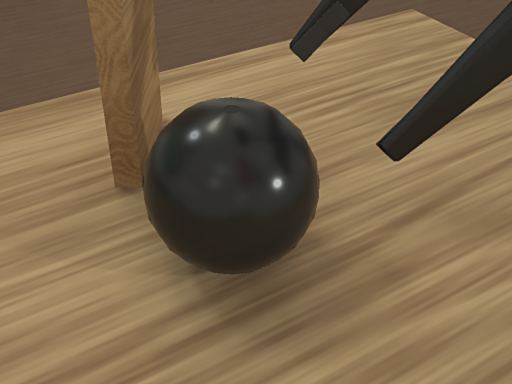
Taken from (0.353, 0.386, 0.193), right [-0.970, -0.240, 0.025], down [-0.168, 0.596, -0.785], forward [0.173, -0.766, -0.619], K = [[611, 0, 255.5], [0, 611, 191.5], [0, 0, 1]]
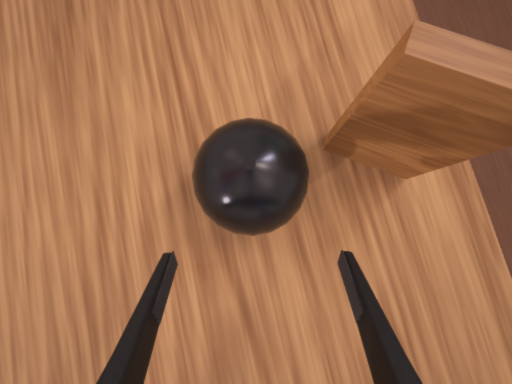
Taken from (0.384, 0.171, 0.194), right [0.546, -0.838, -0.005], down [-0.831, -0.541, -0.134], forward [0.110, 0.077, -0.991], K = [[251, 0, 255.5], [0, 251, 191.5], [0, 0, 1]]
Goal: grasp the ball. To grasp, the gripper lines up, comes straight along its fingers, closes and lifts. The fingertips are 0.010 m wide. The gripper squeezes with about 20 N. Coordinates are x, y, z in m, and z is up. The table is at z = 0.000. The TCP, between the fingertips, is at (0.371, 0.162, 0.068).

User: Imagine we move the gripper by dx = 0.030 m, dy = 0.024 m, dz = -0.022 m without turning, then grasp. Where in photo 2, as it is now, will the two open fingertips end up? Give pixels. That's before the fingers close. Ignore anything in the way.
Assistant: (184, 188) and (318, 186)

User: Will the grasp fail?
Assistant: No.

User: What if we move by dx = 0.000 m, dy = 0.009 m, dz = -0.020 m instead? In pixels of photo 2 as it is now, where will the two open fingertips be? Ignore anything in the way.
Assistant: (174, 244) and (313, 243)

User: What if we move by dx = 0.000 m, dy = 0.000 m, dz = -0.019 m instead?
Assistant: (186, 253) and (328, 252)

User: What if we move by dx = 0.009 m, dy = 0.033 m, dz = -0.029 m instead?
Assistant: (156, 208) and (285, 207)

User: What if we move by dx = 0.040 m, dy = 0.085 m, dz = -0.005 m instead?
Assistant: (96, 108) and (240, 107)
